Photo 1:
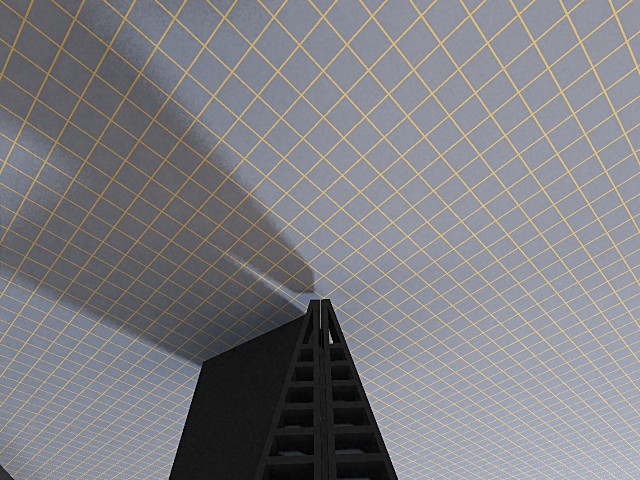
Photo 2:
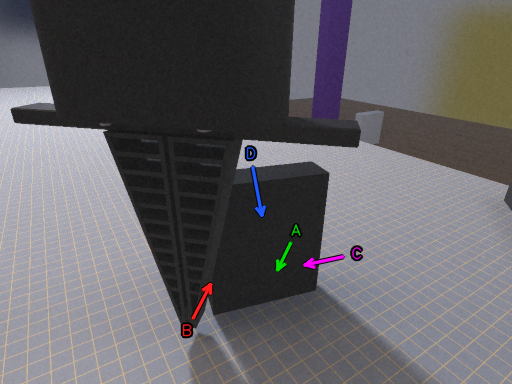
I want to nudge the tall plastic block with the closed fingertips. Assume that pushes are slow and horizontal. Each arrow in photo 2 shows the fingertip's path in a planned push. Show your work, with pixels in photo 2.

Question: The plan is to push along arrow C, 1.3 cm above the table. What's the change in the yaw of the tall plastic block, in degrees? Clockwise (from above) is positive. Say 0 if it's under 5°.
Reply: Center of mass: (263, 237)
Path: (342, 256) to (305, 264)
The line of the push goes through the center of mass.
That leaves almost no lever to turn it.
Answer: 0
